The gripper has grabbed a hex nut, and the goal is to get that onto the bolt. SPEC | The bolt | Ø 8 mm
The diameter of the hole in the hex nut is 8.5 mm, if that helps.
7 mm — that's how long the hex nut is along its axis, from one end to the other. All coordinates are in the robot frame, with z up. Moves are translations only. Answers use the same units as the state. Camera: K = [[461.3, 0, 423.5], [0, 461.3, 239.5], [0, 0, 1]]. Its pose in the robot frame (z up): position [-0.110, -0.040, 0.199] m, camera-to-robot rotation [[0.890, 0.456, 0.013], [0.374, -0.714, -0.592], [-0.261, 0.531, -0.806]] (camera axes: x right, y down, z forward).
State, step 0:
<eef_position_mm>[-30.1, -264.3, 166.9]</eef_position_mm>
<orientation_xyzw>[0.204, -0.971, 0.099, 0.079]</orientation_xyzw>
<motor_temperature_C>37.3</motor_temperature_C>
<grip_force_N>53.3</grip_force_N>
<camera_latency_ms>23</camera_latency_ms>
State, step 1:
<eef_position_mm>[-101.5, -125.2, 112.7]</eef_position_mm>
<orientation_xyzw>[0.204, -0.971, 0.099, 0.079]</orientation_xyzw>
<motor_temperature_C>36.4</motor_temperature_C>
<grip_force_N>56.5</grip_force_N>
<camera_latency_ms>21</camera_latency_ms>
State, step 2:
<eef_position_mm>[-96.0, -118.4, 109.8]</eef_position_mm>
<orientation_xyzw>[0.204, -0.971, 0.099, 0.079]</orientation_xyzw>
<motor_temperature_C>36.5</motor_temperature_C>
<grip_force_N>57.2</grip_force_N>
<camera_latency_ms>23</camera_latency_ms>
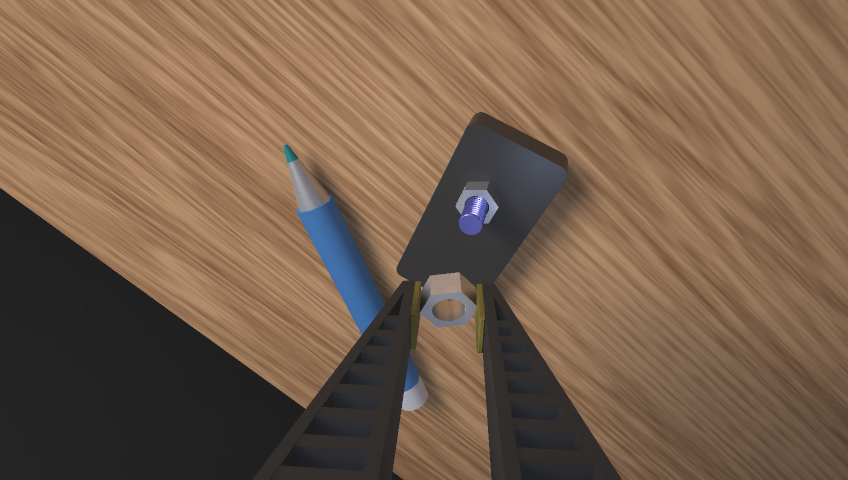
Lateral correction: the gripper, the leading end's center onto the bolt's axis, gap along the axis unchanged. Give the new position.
[-96.1, -118.3, 109.8]
